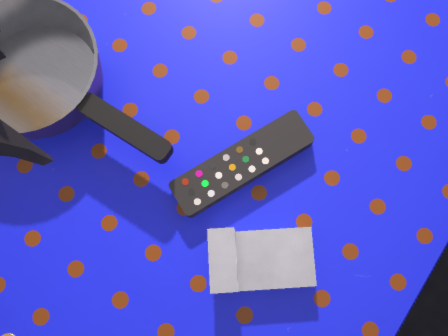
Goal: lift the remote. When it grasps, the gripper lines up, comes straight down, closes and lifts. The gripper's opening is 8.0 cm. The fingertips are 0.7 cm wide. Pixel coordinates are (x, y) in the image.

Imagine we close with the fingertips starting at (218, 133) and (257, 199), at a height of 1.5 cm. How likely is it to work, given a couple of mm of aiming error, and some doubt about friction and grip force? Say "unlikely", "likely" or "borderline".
borderline
